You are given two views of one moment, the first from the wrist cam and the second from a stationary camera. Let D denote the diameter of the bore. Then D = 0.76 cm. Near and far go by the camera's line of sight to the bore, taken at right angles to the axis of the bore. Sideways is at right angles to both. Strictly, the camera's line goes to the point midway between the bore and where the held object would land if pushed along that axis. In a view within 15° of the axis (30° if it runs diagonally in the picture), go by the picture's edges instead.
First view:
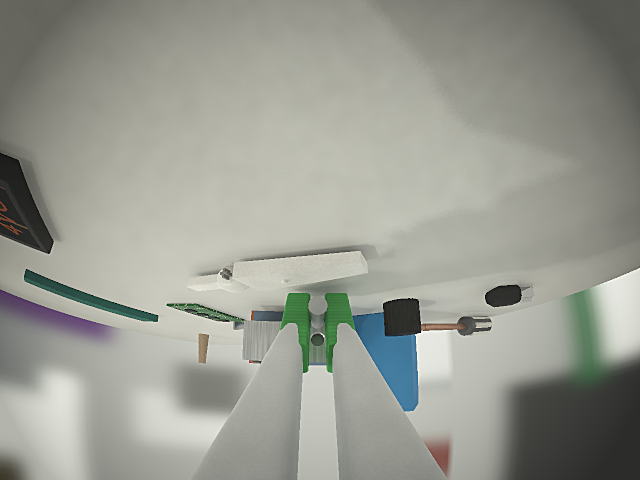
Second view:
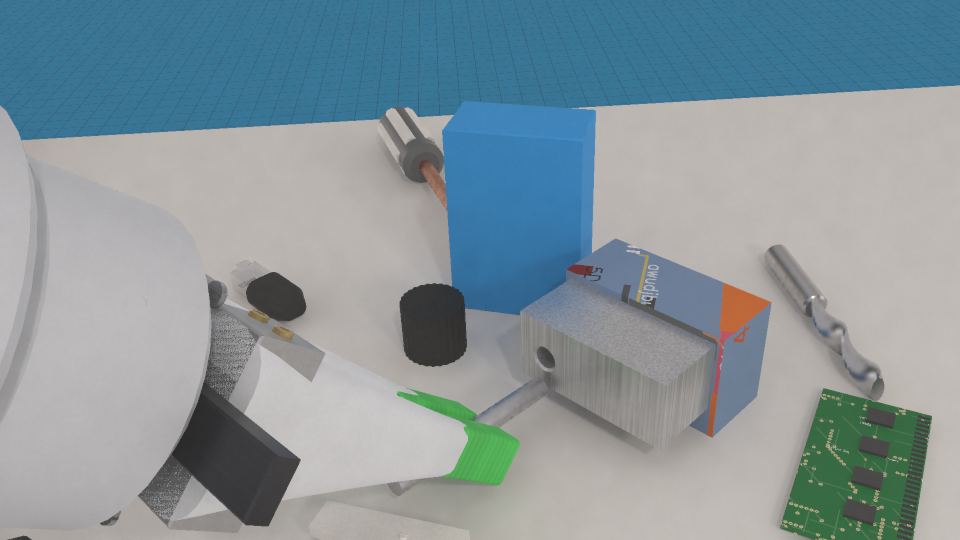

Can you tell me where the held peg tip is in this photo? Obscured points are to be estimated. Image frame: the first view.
[317, 323]
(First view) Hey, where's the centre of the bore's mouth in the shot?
[317, 339]
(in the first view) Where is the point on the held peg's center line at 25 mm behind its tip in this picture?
[317, 317]
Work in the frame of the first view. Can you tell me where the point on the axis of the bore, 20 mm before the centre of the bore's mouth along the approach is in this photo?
[317, 336]
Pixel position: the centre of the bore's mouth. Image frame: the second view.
[544, 358]
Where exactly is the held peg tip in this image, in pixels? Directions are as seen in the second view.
[539, 386]
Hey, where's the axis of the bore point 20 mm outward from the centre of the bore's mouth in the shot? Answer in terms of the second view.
[499, 389]
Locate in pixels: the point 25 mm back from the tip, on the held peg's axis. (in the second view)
[483, 424]
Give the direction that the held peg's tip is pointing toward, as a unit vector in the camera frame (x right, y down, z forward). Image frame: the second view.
[0.71, -0.37, 0.60]
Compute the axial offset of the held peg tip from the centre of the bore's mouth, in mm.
2 mm
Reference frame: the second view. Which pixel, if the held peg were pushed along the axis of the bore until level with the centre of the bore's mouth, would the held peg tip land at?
[544, 383]
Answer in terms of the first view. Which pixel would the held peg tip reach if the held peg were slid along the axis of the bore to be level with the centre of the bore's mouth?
[317, 323]
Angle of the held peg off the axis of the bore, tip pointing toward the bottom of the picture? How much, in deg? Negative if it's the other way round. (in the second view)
1
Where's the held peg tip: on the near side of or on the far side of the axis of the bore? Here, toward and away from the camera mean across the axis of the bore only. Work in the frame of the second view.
Far side
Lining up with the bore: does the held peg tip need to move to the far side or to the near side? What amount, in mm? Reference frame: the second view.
Near side, 7 mm
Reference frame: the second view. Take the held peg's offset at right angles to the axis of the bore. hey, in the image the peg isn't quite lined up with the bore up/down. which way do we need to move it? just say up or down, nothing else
up
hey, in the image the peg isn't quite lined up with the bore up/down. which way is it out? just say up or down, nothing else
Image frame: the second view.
down
